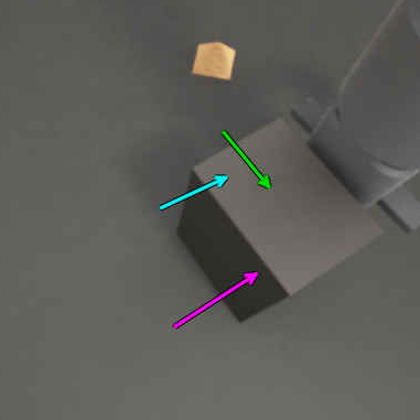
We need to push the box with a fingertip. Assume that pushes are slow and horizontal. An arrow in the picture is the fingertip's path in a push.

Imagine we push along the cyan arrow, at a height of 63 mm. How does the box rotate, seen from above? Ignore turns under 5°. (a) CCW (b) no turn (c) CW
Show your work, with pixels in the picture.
The push goes from [161, 207] to [225, 177].
In the picture, it goes mostly right.
The center of mass is at [257, 233]. Projected to the push's height, it's at [265, 222].
The push's line passes above the center of mass.
Pushing right, above the center of mass, turns it clockwise.
Answer: c
